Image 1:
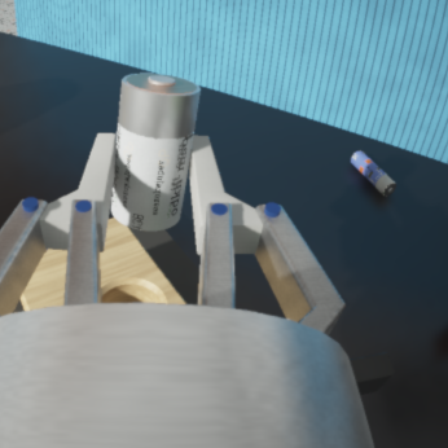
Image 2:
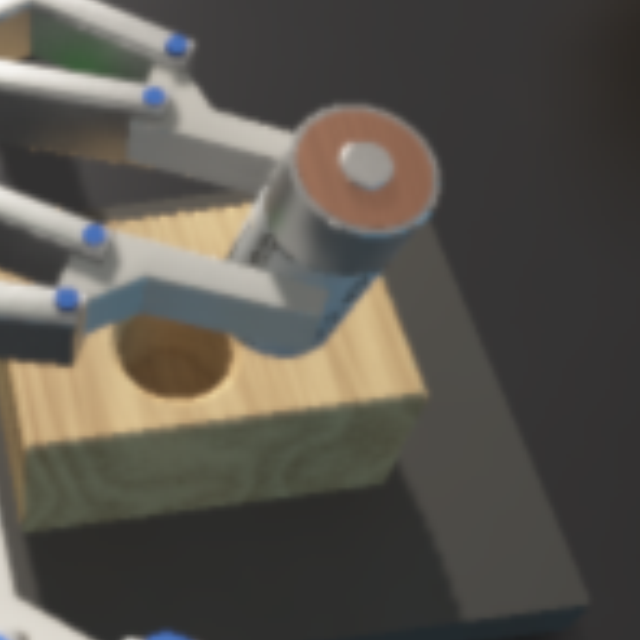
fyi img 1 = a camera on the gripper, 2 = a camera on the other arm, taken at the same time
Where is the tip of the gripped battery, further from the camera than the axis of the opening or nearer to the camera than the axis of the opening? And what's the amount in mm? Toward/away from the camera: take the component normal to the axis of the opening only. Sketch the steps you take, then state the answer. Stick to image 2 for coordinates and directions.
Image 2: lower end at [275, 301], opening at [175, 347]
Image 1: lower end at [146, 211], opening at [129, 306]
Let g be the gap along the axis, d the offset away from image 2's camera, and s the offset to the right in image 2
s ≈ 17.9 mm
In image 2 it looks 12.9 mm out along the axis: 0.56 g + 0.83 d - 0.04 s = 12.9
In image 1 it looks 7.3 mm across the axis (right is positive): -1.0 d = 7.3
Solving: g = 35.1 mm, d = -7.3 mm
Answer: 7.3 mm nearer

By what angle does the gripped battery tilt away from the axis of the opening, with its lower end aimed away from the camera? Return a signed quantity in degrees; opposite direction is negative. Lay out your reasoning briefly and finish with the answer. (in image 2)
Lower end at [275, 301]
50 mm back along its center line: [365, 167]
If it were straight, that would be at [325, 133]
The difference has a component of 22.0 px nearer to the camera
At about 4.39 px/mm, that's 22.0 / 4.39 = 5.0 mm
Its rear end leans asin(5.0 / 50) = 6° that way, so its lower end points further from the camera
Answer: 6

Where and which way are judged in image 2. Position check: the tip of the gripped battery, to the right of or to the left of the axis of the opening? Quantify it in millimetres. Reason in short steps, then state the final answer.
Lower end at [275, 301], opening at [175, 347]
Gap along the axis ≈ 35.5 mm
Pushed straight in, it lands at [247, 391]
Its miss has a component of 80.6 px to the right
Scale that way ≈ 4.49 px/mm
Offset = 80.6 / 4.49 = 18.0 mm
Answer: 18.0 mm right

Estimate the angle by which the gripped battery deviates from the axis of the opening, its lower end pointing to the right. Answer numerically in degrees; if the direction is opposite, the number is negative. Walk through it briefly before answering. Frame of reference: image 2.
Lower end at [275, 301]
50 mm back along its center line: [365, 167]
If it were straight, that would be at [325, 133]
The difference has a component of 45.8 px to the right
At about 6.09 px/mm, that's 45.8 / 6.09 = 7.5 mm
Its rear end leans asin(7.5 / 50) = 9° that way, so its lower end points to the left
Answer: -9
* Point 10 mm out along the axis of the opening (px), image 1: [129, 291]
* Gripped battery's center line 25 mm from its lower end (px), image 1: [153, 151]
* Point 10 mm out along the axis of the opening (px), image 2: [180, 322]
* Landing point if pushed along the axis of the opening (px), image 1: [145, 272]

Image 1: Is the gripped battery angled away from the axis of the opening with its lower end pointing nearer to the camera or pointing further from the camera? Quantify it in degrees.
9° nearer
